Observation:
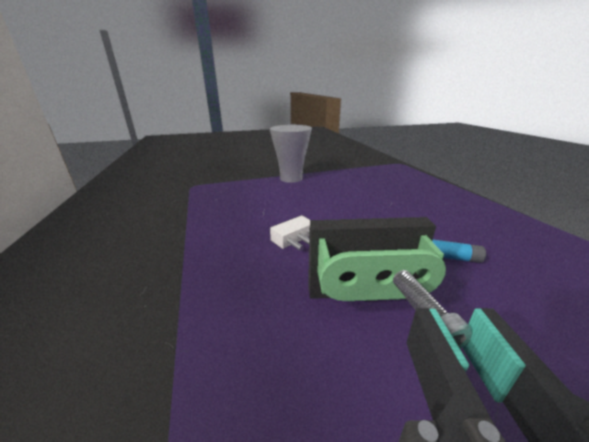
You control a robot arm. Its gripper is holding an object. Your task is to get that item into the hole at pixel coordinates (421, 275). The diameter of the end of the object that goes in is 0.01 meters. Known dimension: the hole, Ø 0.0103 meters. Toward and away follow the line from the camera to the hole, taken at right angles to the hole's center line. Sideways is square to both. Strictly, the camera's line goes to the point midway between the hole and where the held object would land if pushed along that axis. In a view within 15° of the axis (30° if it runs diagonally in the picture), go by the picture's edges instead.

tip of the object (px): x=400, y=277
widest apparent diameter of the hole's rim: 20 px
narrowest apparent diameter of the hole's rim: 14 px
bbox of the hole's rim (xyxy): [412, 268, 430, 283]
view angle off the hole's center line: 48 deg
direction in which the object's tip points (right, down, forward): [-0.22, -0.46, 0.86]
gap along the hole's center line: 3.5 mm
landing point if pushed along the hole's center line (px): x=398, y=272
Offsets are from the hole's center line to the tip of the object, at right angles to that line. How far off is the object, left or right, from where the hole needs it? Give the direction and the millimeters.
9.3 mm left
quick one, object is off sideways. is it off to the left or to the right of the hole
to the left
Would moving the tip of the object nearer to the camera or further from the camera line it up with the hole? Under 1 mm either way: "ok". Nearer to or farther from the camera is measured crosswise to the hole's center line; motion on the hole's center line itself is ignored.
further
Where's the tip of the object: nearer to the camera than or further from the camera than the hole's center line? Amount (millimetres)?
nearer, 9.9 mm
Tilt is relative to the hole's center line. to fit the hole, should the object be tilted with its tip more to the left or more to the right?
right
